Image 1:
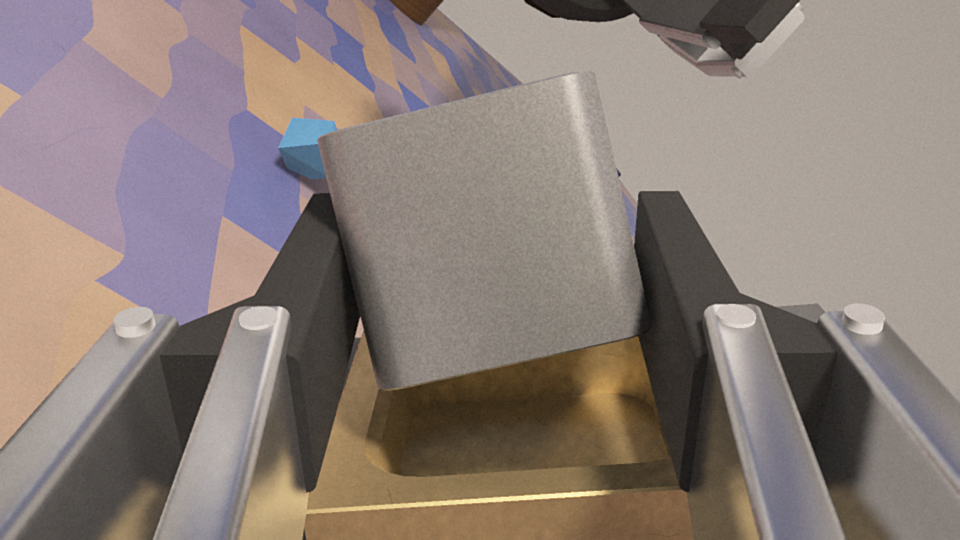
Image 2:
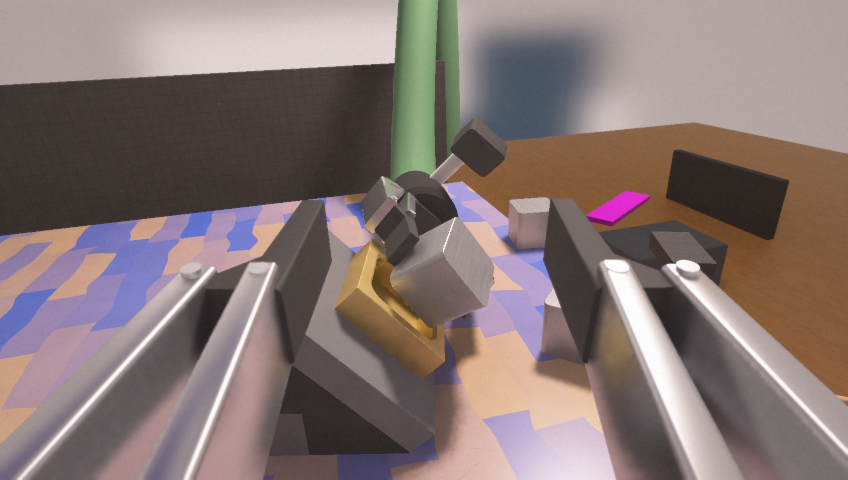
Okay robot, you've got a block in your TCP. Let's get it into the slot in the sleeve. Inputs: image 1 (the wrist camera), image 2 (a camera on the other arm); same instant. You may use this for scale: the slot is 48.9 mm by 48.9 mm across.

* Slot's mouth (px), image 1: (526, 383)
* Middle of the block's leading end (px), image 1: (516, 341)
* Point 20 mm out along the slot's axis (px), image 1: (518, 277)
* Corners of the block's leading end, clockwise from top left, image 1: (412, 347), (627, 299), (656, 333), (371, 395)
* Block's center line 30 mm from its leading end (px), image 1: (475, 167)
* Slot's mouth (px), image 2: (406, 294)
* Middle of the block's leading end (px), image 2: (418, 284)
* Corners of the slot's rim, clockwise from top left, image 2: (380, 251), (434, 299), (434, 342), (371, 289)
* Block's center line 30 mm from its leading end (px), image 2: (458, 265)
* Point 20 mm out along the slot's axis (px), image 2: (429, 274)
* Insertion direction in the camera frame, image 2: [-0.71, 0.64, 0.29]
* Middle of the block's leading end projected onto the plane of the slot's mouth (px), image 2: (408, 293)
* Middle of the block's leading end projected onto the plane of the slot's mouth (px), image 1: (520, 391)
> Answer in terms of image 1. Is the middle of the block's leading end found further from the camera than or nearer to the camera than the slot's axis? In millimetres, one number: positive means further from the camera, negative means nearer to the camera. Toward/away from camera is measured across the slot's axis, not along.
-2.6
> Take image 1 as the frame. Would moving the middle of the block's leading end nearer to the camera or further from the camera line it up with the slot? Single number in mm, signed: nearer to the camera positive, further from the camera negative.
-2.6
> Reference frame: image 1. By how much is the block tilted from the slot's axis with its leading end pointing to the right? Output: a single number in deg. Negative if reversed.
8
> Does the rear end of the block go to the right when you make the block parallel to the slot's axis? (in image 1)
Yes
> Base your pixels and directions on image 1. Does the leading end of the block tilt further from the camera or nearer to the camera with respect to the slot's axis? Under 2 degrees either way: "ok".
Nearer
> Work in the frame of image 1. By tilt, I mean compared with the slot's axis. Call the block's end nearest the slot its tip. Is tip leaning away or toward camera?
toward
